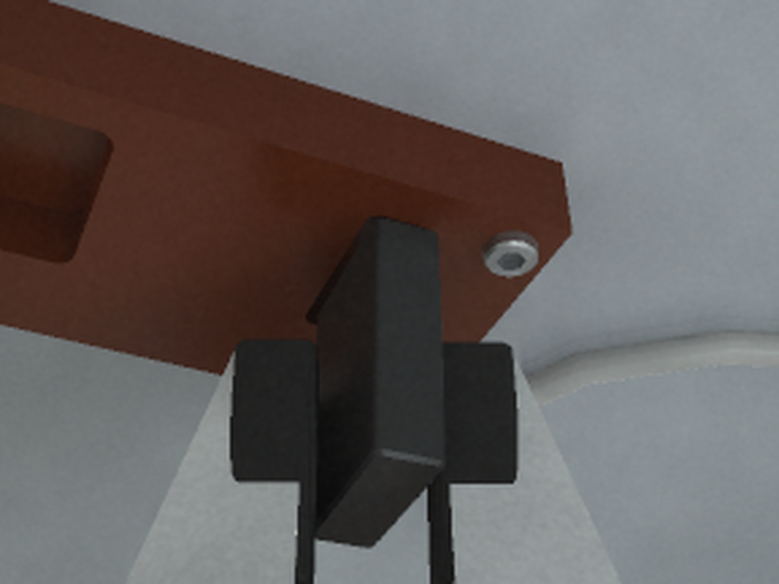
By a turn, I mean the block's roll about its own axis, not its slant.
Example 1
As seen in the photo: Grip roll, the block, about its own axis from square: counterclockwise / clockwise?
Clockwise

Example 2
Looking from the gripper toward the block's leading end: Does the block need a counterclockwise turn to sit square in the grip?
Yes
